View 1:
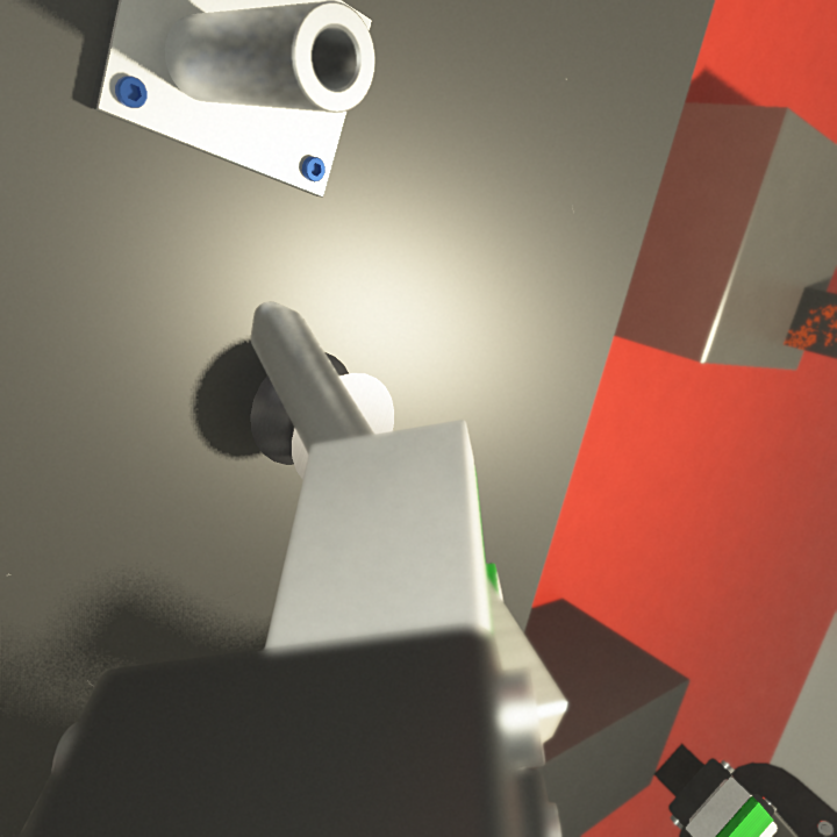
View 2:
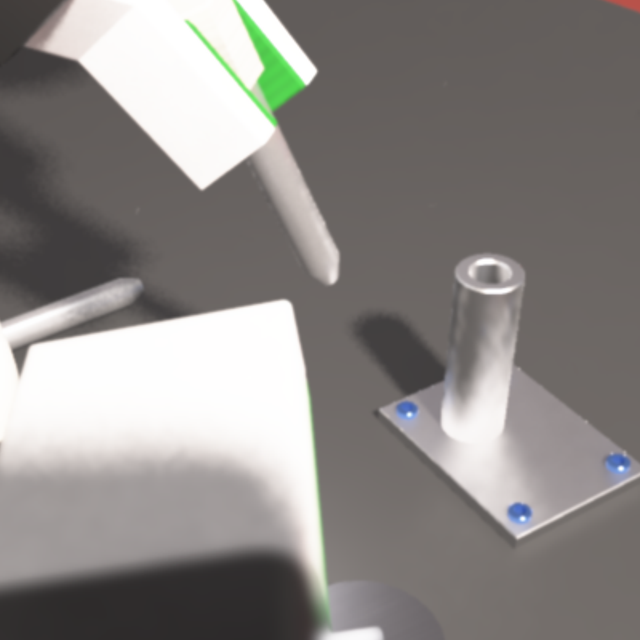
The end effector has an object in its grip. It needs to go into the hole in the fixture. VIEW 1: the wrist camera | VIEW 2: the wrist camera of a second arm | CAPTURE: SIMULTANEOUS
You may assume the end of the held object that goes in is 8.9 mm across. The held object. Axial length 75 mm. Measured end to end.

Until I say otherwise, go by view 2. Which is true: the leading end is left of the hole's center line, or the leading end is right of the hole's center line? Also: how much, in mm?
37.3 mm left

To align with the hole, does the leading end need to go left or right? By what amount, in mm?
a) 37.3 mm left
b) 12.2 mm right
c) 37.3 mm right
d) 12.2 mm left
c

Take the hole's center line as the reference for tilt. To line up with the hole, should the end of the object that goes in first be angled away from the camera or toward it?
toward

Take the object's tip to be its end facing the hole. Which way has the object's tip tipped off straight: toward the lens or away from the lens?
Away from the lens, by 10°.

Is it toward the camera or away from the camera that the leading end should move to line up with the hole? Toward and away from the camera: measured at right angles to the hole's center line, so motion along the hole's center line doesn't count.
Away

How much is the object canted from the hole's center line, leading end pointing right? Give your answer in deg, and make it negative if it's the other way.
19
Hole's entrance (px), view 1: (336, 58)
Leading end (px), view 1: (268, 313)
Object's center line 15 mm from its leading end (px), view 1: (300, 370)
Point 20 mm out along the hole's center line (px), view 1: (415, 58)
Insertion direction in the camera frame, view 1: [-0.65, -0.35, 0.68]
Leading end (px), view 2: (328, 278)
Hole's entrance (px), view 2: (490, 271)
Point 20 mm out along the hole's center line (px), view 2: (498, 199)
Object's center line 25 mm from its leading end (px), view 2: (288, 196)
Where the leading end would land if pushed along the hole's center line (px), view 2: (328, 315)
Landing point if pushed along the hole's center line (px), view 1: (235, 298)

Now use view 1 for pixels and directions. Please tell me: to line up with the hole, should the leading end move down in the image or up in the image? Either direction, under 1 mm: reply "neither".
Up

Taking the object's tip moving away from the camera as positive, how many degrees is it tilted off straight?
8°
